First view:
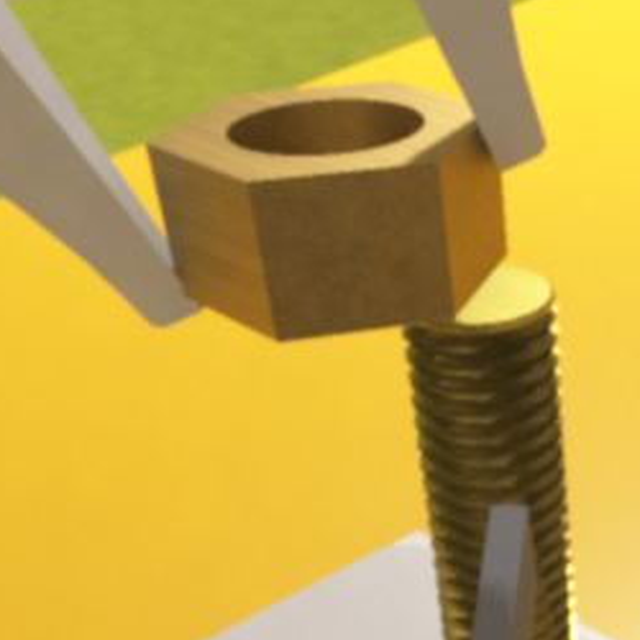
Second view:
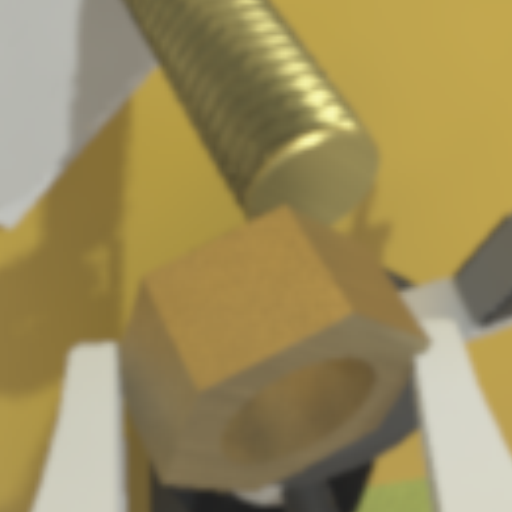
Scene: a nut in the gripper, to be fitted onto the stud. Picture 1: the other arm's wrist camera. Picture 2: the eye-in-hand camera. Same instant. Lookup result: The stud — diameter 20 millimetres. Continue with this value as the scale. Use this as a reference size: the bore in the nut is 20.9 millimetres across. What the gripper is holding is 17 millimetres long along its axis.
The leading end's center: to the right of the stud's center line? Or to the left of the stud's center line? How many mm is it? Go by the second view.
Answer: left, 16.3 mm

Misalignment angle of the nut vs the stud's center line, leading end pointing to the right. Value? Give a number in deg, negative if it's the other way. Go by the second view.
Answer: 0

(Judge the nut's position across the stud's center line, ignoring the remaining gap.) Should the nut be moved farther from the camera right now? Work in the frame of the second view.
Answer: No
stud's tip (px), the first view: (477, 293)
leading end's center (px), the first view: (349, 276)
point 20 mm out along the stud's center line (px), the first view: (462, 131)
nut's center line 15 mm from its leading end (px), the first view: (329, 144)
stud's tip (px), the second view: (316, 189)
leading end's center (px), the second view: (240, 307)
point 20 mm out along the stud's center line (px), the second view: (393, 304)
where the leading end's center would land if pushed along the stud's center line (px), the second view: (219, 269)
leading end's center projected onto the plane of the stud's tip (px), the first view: (358, 330)

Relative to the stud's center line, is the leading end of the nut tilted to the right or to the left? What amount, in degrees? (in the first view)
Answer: 0 degrees
